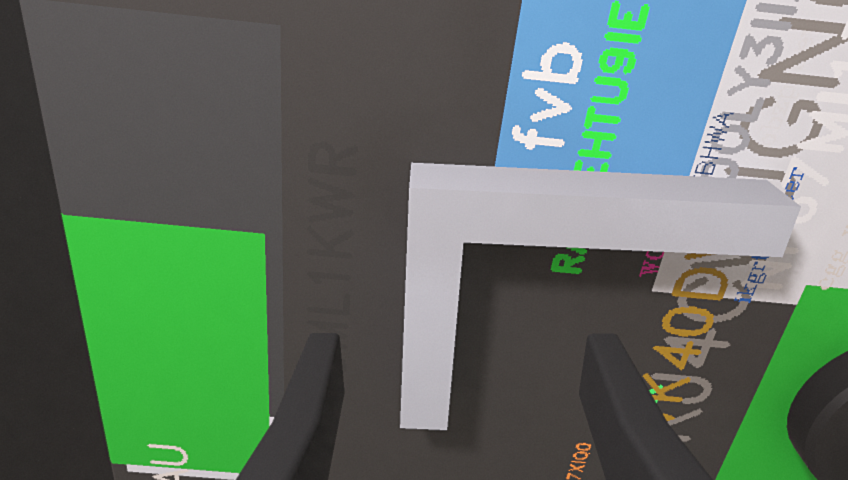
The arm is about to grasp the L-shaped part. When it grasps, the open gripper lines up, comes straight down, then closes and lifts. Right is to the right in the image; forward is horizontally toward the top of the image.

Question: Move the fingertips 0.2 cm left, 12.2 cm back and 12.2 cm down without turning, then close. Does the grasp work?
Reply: Yes

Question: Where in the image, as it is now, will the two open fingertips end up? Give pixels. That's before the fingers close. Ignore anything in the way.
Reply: (387, 400) and (490, 400)

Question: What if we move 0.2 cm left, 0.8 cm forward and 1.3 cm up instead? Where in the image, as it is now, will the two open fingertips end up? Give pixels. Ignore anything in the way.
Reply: (316, 377) and (590, 378)
